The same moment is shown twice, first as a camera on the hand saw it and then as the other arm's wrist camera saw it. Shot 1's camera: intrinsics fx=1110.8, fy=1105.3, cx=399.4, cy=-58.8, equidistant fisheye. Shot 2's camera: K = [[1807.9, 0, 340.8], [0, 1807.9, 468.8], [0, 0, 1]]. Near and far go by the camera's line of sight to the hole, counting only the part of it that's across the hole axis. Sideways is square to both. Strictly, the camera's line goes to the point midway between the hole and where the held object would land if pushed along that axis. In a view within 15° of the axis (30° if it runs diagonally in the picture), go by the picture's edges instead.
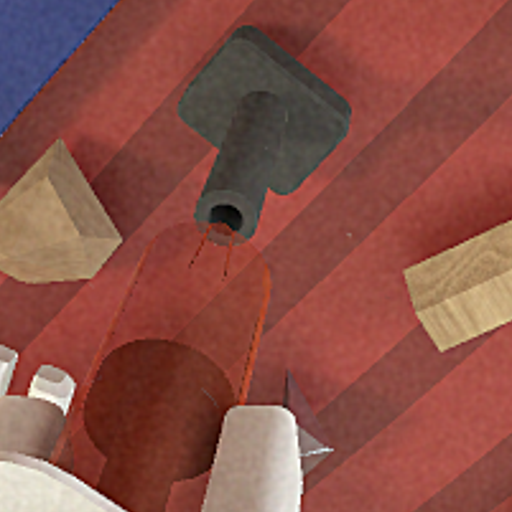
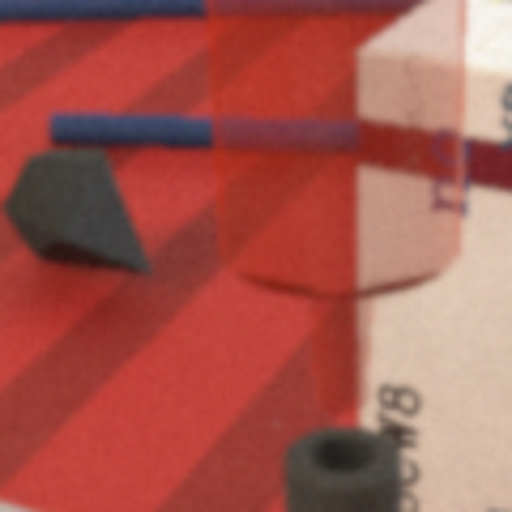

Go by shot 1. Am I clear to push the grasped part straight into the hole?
Yes. It's lined up and straight, so push it straight in.
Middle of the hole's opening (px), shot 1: (225, 219)
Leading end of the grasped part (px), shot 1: (220, 234)
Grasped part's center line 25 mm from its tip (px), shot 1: (191, 318)
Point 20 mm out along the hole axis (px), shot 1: (204, 281)
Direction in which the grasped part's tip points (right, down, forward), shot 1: [0.01, -0.22, 0.98]
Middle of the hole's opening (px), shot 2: (343, 454)
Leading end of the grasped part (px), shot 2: (342, 401)
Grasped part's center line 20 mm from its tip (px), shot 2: (339, 178)
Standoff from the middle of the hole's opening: 5 mm
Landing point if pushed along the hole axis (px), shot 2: (343, 454)
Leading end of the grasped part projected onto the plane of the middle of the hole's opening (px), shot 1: (225, 219)
